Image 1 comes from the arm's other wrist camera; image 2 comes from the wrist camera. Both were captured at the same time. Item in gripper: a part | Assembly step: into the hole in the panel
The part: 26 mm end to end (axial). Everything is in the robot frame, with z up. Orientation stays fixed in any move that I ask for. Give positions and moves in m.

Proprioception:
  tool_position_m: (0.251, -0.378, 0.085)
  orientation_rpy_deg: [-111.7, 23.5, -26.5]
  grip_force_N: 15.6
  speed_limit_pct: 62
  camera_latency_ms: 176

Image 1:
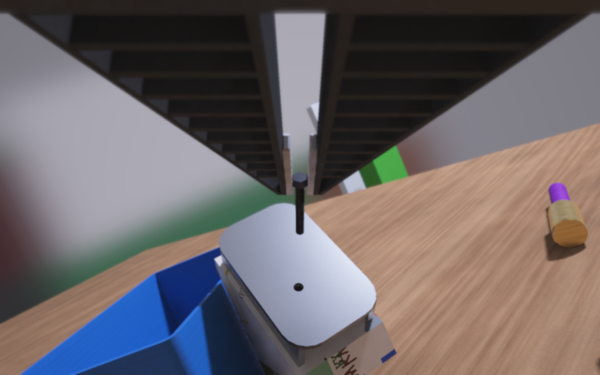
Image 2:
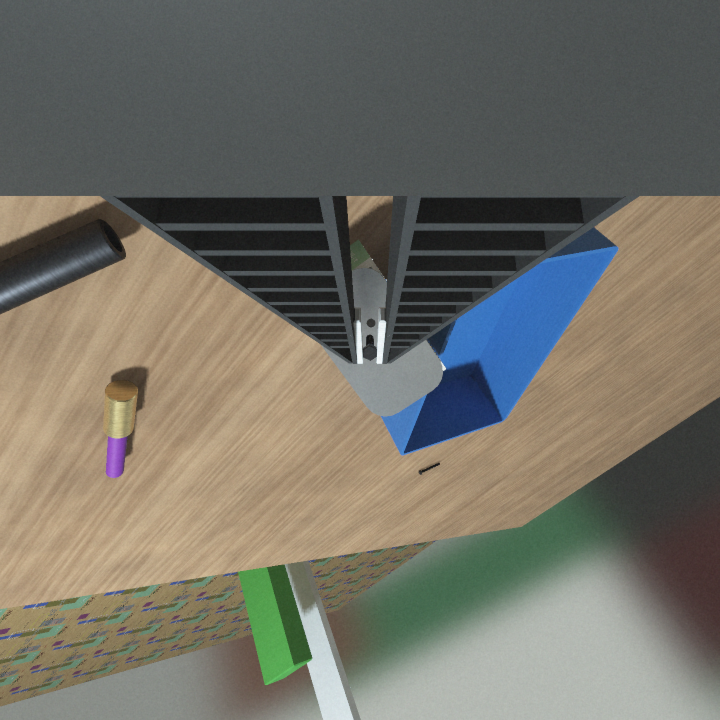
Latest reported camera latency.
176 ms
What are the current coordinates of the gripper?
(0.251, -0.378, 0.085)
